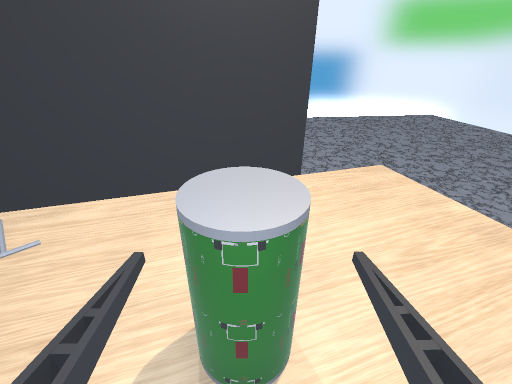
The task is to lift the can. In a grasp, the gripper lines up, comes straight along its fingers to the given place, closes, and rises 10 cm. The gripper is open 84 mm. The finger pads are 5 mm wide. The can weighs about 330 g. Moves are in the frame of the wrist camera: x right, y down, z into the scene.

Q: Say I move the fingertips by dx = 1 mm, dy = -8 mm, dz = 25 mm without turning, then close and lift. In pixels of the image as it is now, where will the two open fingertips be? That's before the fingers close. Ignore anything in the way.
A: (168, 227) and (336, 227)

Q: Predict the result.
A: It's held firmly, and lifts cleanly.
